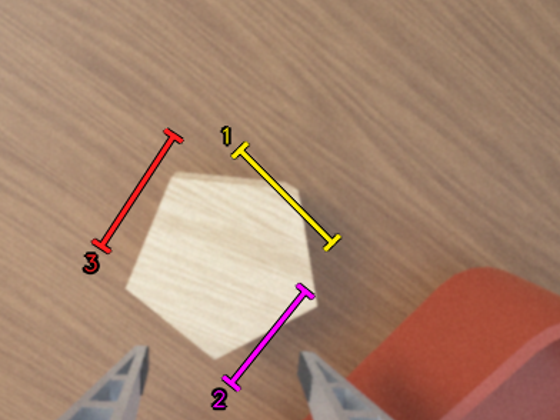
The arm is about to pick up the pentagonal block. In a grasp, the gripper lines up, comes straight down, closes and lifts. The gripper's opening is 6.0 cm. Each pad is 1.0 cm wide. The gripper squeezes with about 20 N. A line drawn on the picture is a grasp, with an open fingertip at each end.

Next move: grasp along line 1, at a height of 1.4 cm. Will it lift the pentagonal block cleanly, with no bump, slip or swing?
No.
